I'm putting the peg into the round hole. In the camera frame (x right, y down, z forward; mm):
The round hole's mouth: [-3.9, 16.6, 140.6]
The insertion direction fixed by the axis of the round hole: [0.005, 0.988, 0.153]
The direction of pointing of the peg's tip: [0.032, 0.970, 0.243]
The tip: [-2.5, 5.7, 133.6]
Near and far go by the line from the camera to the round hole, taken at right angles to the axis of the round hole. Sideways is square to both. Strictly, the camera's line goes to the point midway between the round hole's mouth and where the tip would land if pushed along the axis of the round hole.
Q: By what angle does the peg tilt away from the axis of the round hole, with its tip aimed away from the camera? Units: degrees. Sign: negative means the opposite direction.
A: 5
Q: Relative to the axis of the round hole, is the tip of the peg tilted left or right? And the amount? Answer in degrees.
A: 2° right
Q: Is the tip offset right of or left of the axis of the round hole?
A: right
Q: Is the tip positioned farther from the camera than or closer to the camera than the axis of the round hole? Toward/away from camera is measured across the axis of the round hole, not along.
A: closer
